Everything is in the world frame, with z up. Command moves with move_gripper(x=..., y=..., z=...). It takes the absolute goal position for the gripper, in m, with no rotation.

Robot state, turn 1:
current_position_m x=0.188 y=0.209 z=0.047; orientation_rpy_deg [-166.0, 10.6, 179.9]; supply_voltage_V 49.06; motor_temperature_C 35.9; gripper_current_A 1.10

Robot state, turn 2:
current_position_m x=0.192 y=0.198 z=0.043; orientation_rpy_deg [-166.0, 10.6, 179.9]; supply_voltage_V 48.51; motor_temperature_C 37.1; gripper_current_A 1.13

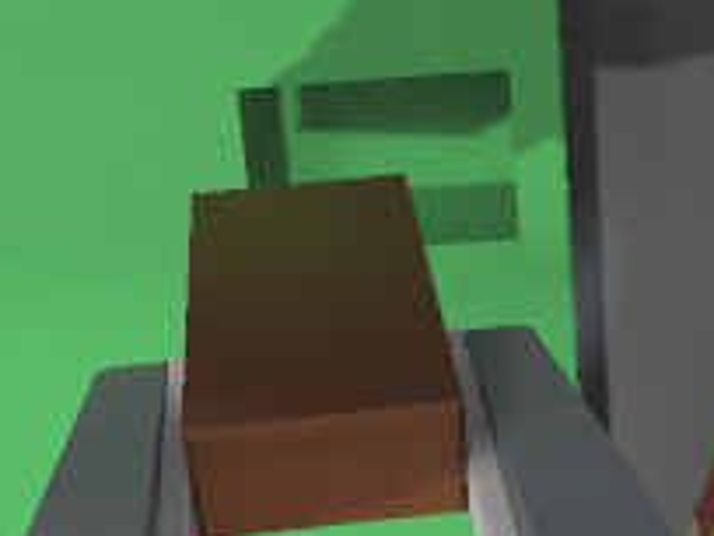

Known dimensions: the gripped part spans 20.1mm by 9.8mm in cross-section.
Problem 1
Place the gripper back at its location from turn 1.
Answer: move_gripper(x=0.188, y=0.209, z=0.047)
